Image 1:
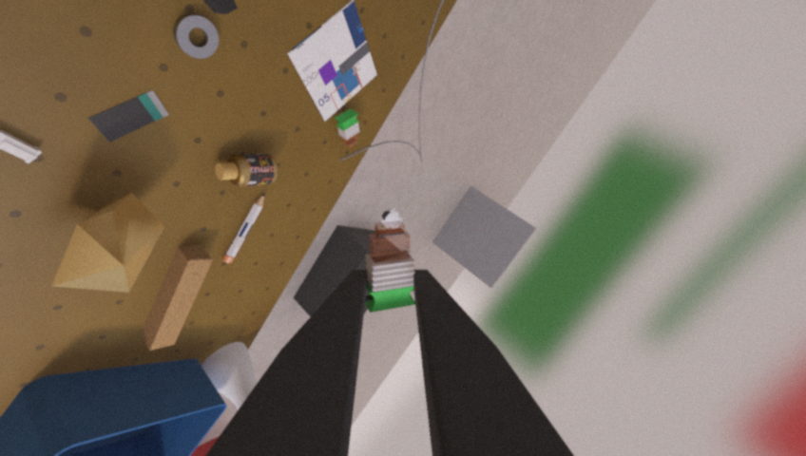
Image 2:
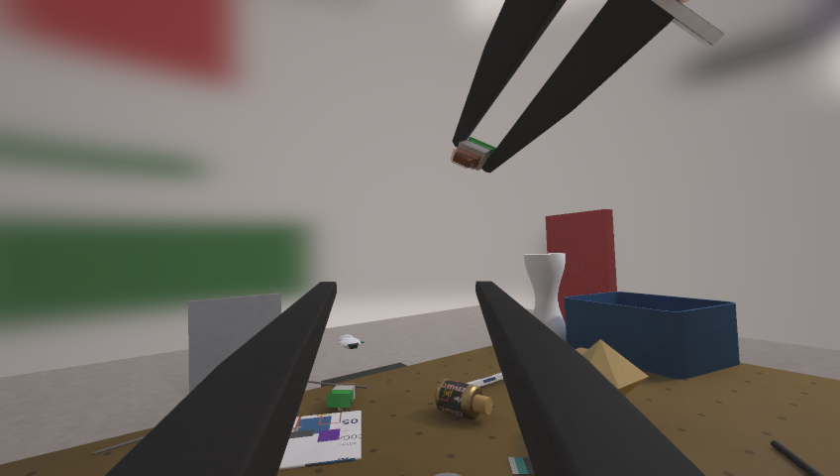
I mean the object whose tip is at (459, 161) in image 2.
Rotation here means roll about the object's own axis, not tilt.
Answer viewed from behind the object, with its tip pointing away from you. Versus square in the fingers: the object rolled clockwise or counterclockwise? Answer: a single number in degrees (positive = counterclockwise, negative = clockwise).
-16

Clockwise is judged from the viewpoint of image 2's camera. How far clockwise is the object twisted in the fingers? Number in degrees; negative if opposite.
-16

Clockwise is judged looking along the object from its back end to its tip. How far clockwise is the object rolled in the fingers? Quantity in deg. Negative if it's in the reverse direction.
16
